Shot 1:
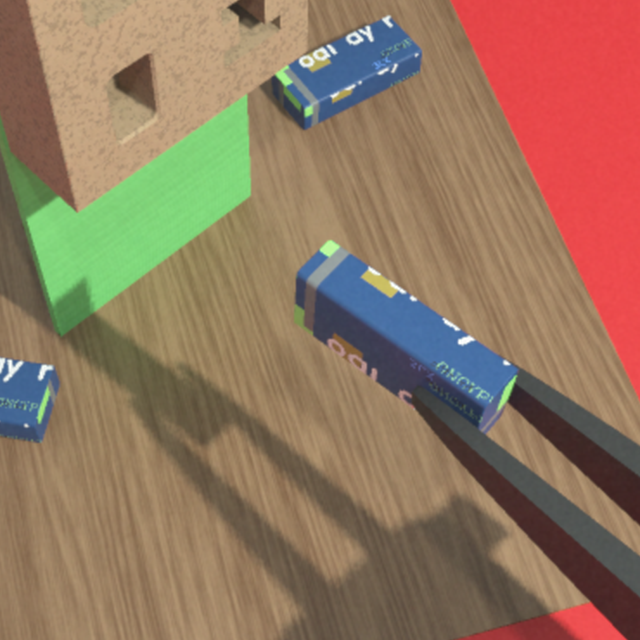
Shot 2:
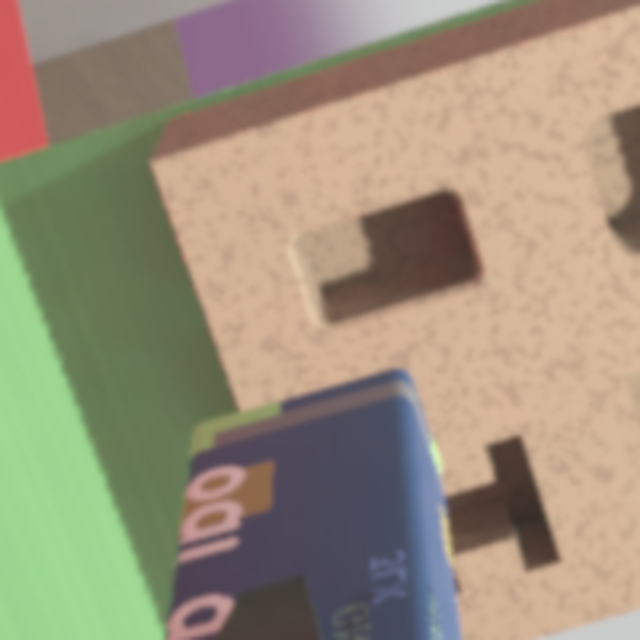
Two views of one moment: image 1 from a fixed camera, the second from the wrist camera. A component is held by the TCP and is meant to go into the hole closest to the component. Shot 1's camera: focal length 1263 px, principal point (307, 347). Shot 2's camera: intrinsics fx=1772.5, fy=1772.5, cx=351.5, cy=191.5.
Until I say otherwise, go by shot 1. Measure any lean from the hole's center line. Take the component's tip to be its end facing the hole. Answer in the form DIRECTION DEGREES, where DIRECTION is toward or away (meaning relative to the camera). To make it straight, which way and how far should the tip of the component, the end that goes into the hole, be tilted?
away 4

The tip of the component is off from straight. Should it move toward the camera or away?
away

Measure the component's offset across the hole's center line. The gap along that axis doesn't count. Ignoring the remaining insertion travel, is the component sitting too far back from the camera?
Yes.

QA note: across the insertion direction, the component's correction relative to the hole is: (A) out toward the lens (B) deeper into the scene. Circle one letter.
A

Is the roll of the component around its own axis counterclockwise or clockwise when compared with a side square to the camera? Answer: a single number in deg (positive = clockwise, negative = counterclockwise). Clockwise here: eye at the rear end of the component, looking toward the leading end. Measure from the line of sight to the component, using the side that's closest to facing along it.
28

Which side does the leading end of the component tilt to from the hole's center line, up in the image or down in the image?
Down

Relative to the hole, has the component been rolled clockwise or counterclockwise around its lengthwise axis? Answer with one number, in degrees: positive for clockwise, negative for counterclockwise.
1

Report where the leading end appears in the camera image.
(311, 281)

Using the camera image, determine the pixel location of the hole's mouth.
(134, 100)

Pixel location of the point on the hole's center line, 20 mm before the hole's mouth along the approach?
(176, 135)

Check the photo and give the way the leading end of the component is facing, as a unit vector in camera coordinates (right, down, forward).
[-0.77, -0.56, 0.30]

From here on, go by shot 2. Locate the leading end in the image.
(317, 449)

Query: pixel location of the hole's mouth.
(386, 260)

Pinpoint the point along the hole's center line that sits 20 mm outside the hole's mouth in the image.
(388, 295)

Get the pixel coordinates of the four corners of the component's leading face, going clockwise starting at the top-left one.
(188, 425), (407, 363), (444, 473), (230, 533)

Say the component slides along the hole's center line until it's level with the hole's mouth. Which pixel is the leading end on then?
(326, 262)

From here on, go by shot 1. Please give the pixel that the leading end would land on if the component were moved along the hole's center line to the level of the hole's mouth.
(131, 125)

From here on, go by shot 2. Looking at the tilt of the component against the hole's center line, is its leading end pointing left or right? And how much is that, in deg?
Left, 1 degree
